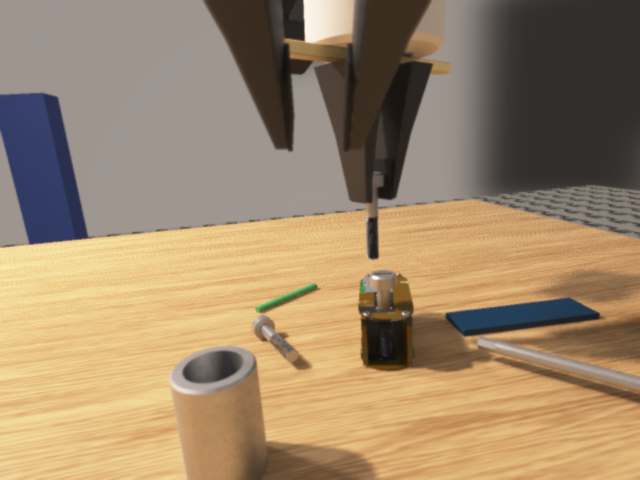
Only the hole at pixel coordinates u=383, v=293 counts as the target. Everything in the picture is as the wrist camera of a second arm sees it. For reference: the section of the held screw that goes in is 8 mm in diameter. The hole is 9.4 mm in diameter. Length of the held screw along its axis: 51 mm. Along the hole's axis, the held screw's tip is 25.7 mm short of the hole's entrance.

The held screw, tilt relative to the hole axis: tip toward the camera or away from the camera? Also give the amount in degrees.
Away, 0.3 deg
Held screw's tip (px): (372, 257)
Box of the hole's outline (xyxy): [375, 291, 390, 296]
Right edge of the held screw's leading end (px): (379, 257)
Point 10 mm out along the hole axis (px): (382, 279)
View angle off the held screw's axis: 72.6 deg
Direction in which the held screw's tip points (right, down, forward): [0.05, 0.97, 0.25]
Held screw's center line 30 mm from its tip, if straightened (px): (370, 209)
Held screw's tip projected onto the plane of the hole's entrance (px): (374, 297)
